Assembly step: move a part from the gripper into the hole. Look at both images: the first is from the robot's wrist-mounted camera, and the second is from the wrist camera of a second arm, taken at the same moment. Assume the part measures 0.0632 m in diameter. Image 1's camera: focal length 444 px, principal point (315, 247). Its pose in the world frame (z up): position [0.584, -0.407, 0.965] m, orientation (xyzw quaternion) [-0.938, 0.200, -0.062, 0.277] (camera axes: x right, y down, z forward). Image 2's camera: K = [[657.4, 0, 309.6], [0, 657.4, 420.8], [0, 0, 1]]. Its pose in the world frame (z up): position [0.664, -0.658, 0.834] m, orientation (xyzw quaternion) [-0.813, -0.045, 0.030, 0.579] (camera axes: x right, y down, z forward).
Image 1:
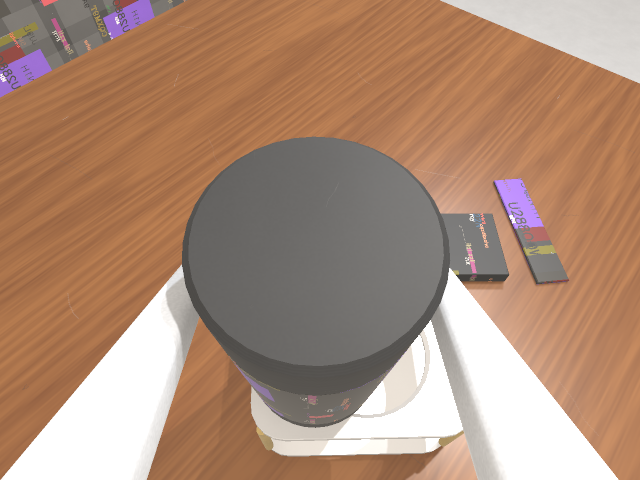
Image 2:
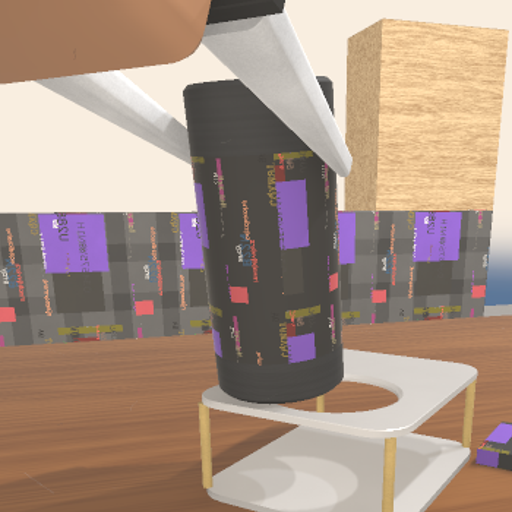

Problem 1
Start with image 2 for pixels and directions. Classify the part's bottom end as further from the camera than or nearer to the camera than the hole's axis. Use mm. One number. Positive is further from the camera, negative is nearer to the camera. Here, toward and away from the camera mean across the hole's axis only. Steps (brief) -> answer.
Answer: Image 2: lower end at (281, 380), hole at (333, 391)
Image 1: lower end at (314, 360), hole at (363, 348)
Let g be the gap along the axis, d the offset away from image 2's camera, and s the offset to the right in image 2
s ≈ -25.9 mm
In image 2 it looks 4.9 mm out along the axis: 0.96 g + 0.28 d + 0.01 s = 4.9
In image 1 it looks -21.9 mm across the axis (right is positive): -0.74 d + 0.67 s = -21.9
Solving: g = 3.6 mm, d = 6.1 mm
Answer: 6.1

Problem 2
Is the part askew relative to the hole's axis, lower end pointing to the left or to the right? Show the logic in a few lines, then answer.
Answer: Lower end at (281, 380)
50 mm back along its center line: (273, 282)
If it were straight, that would be at (280, 280)
The difference has a component of 6.3 px to the left
At about 2.09 px/mm, that's 6.3 / 2.09 = 3.0 mm
Its top leans asin(3.0 / 50) = 3° that way, so its lower end points to the right
Answer: right

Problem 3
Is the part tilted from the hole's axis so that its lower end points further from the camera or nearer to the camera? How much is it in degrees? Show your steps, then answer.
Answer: If it were straight, the part would be seen about 74° from end-on
It's seen about 69° from end-on
Its top leans 74 - 69 = 5° nearer to the camera, so its lower end points further from the camera
Answer: 5° further
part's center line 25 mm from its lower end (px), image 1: (314, 349)
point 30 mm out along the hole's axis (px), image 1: (369, 325)
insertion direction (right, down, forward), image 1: [-0.01, 0.54, 0.84]
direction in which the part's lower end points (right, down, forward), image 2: [0.06, 0.91, 0.42]
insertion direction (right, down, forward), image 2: [0.00, 0.95, 0.33]
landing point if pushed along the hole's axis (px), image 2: (281, 387)
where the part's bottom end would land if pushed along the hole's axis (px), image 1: (314, 363)
